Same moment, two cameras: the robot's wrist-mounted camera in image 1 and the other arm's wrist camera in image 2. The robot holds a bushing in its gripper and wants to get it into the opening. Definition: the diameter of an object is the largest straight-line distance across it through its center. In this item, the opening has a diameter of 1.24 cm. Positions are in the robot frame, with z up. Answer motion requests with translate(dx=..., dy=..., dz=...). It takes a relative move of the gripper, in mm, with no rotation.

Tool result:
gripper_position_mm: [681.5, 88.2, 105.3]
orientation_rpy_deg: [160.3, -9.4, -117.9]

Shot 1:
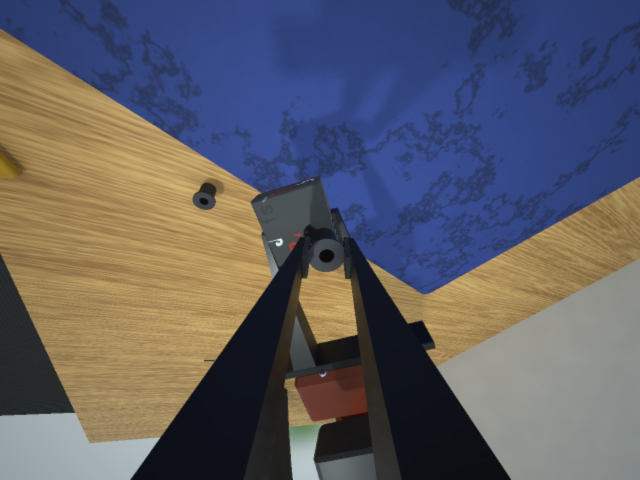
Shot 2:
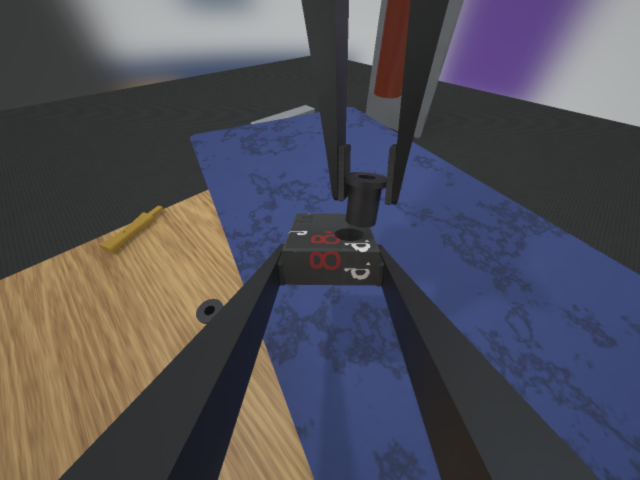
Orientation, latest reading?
[160.3, -9.4, -117.9]
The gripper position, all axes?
[681.5, 88.2, 105.3]
